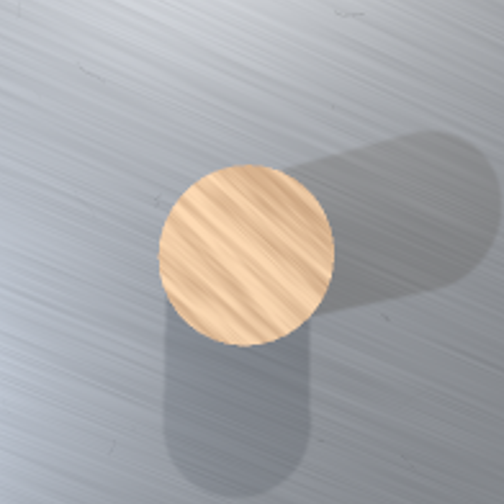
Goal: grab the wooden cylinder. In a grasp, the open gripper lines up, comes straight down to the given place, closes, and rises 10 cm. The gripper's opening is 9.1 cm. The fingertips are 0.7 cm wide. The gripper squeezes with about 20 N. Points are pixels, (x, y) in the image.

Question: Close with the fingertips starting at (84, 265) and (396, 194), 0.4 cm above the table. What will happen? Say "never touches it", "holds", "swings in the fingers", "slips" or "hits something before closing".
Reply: holds
